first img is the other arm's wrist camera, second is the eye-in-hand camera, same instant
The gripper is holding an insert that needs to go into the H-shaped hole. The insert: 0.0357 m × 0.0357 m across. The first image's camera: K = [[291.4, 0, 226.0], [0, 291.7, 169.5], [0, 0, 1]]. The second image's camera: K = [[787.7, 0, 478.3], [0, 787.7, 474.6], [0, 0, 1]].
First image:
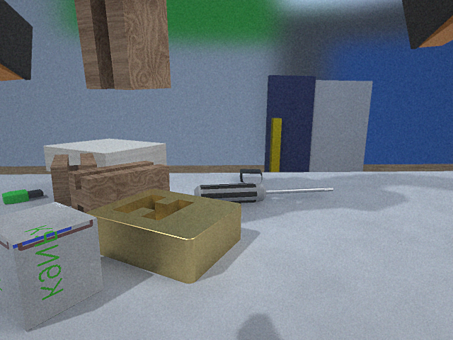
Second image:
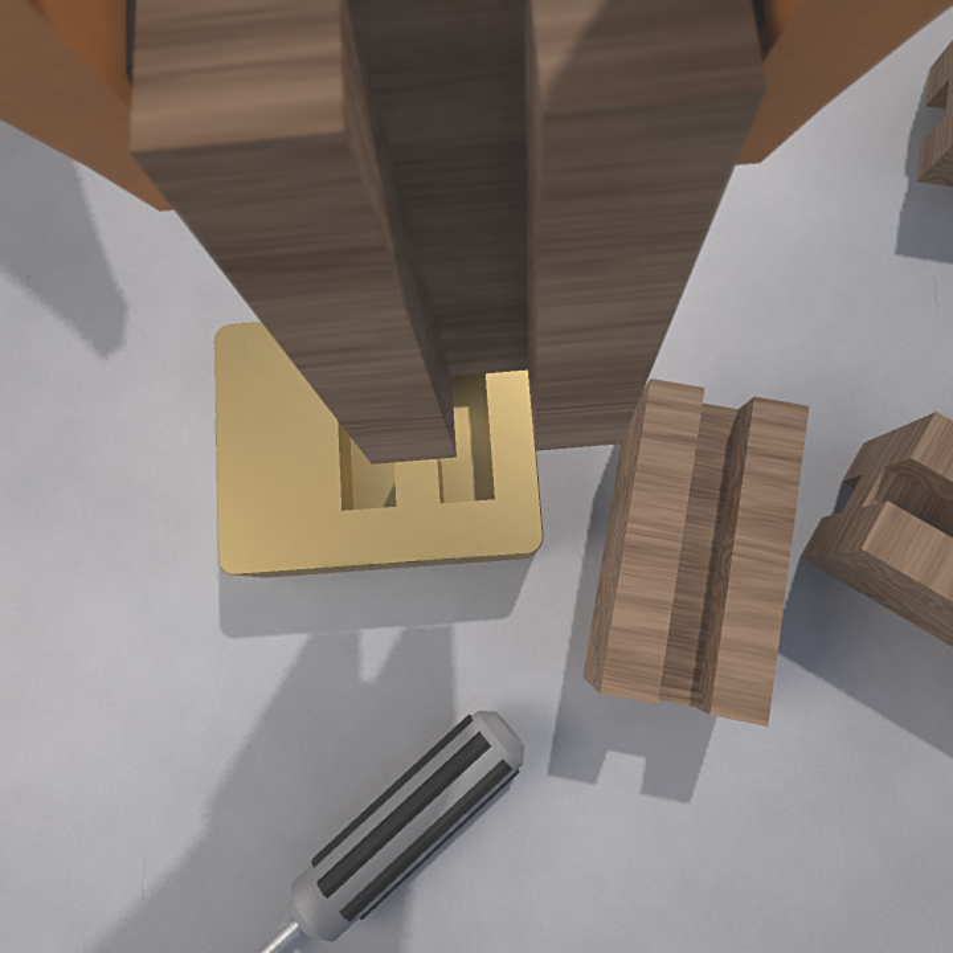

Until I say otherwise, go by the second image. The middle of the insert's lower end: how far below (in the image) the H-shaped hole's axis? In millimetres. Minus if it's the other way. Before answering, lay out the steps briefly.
Tip at [486, 338], H-shaped hole at [413, 429]
Gap along the axis ≈ 73.4 mm
Pushed straight in, it lands at [491, 437]
Its miss has a component of 8.1 px toward the bottom of the picture
Scale that way ≈ 4.07 px/mm
Offset = 8.1 / 4.07 = 2.0 mm
So: 2.0
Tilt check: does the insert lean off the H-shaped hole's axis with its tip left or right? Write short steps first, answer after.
Tip at [486, 338]
50 mm back along its center line: [456, 103]
If it were straight, that would be at [477, 147]
The difference has a component of 21.0 px left
At about 11.63 px/mm, that's 21.0 / 11.63 = 1.8 mm
Its top leans asin(1.8 / 50) = 2° that way, so its tip points right
So: Right
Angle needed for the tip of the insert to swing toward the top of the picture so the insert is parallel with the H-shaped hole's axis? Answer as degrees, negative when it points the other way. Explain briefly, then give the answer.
Tip at [486, 338]
50 mm back along its center line: [456, 103]
If it were straight, that would be at [477, 147]
The difference has a component of 45.5 px toward the top of the picture
At about 10.7 px/mm, that's 45.5 / 10.7 = 4.3 mm
Its top leans asin(4.3 / 50) = 5° that way, so its tip points toward the bottom of the picture
So: 5
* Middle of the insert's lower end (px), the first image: [130, 88]
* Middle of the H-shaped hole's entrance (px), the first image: [154, 205]
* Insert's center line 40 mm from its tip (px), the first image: [123, 17]
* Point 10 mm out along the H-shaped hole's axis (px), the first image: [154, 190]
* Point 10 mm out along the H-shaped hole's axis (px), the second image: [409, 420]
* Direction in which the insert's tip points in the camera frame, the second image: [0.06, 0.24, 0.97]
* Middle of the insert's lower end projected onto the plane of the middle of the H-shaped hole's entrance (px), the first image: [136, 200]
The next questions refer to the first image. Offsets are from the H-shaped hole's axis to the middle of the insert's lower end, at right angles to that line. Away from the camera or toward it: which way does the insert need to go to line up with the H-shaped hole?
toward
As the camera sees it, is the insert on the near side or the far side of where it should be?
the far side
